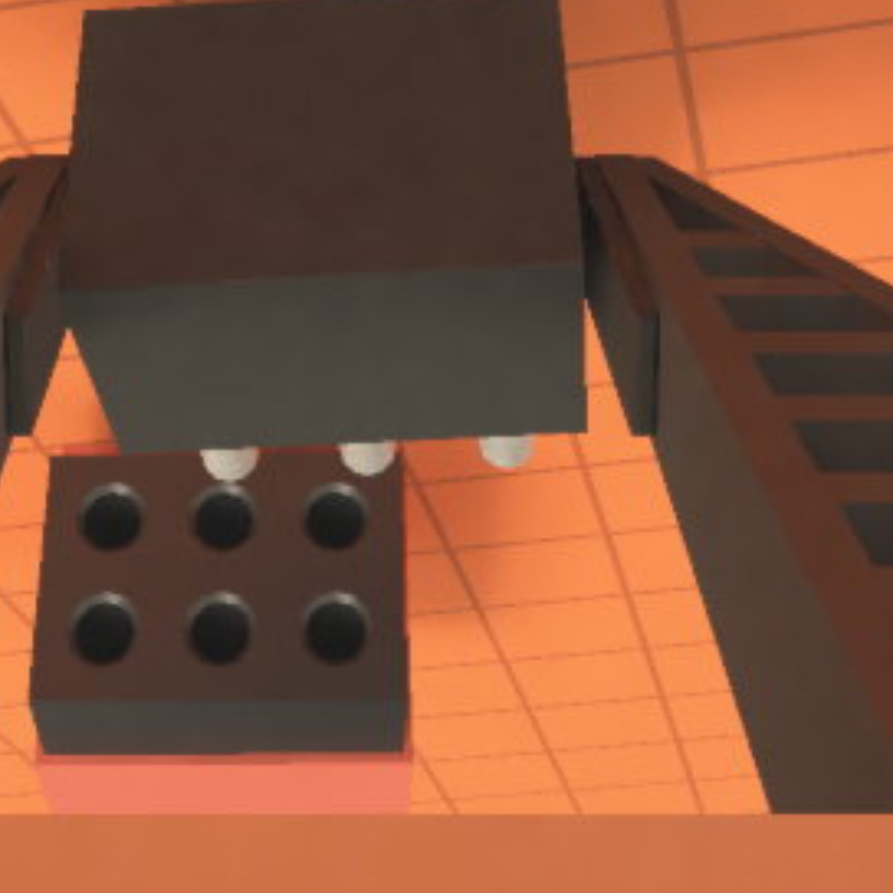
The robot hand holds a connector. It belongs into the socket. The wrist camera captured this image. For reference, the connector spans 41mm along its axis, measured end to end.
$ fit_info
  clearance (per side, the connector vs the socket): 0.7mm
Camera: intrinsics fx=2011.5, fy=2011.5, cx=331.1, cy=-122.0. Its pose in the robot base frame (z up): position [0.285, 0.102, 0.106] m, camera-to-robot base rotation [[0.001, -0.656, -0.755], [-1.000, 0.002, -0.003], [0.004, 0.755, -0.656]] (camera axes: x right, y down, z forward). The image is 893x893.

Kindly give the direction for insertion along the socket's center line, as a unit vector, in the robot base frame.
[-1.00, 0.00, 0.00]
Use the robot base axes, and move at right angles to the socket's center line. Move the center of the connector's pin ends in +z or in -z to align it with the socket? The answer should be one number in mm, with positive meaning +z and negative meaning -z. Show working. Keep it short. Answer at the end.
Move right ≈ -14.7 mm, along [0.00, -1.00, -0.04]
Move away from the camera ≈ 1.5 mm, along [0.00, 0.04, -1.00]
z: -14.7 × -0.04 + 1.5 × -1.0 = -0.9 mm
Answer: -0.9
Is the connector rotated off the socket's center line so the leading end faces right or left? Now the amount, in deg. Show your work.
Leading end at [367, 385]
30 mm back along its center line: [332, 205]
If it were straight, that would be at [373, 204]
The difference has a component of 40.6 px left
At about 12.92 px/mm, that's 40.6 / 12.92 = 3.1 mm
Its back end leans asin(3.1 / 30) = 6° that way, so its leading end points right
Answer: right, 6 deg
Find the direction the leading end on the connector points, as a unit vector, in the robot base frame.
[-0.99, -0.10, 0.00]
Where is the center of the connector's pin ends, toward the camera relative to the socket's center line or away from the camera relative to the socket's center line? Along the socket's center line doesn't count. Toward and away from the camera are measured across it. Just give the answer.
toward
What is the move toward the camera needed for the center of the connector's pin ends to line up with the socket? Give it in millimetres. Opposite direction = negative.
-1.5
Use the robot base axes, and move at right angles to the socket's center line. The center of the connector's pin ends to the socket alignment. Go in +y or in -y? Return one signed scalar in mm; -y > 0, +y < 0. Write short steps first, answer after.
Move right ≈ -14.7 mm, along [0.00, -1.00, -0.04]
Move away from the camera ≈ 1.5 mm, along [0.00, 0.04, -1.00]
y: -14.7 × -1.0 + 1.5 × 0.04 = 14.8 mm
Answer: -14.8
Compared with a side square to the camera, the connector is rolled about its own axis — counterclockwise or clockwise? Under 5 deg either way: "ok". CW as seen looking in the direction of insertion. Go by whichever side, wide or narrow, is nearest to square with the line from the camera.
clockwise
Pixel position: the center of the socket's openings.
[221, 572]
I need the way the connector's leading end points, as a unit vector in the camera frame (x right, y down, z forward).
[0.10, 0.65, 0.75]
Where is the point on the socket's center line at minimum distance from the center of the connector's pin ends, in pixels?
[201, 376]
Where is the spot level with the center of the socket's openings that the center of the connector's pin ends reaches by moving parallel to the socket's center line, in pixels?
[361, 579]
